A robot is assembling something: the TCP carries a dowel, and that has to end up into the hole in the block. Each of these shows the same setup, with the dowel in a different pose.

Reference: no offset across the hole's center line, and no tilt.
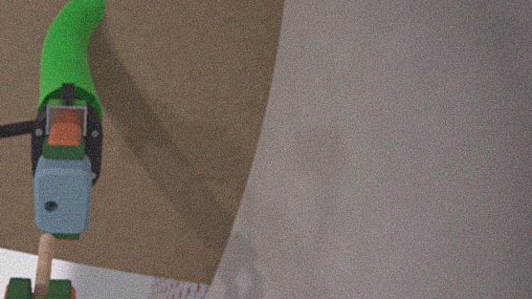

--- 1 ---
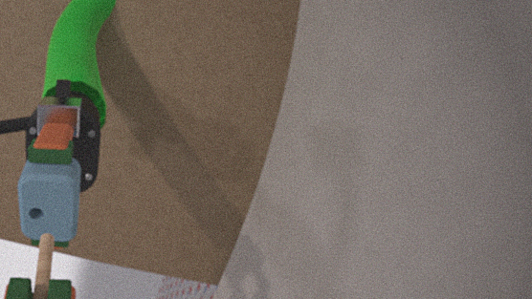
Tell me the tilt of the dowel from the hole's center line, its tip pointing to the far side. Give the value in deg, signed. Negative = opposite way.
2.2
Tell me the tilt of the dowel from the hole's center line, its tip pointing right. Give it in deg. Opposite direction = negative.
-2.4

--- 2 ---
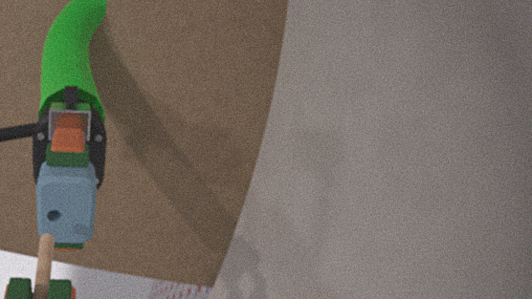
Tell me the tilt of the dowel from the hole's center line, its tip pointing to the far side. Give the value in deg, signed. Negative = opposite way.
0.0
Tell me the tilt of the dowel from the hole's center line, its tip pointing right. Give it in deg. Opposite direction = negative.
0.0
